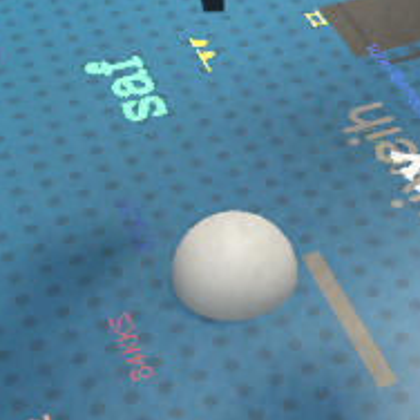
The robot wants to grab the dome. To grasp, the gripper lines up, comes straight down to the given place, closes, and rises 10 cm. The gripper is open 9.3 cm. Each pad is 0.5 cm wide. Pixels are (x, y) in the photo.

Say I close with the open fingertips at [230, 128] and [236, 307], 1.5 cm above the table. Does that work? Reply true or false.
false
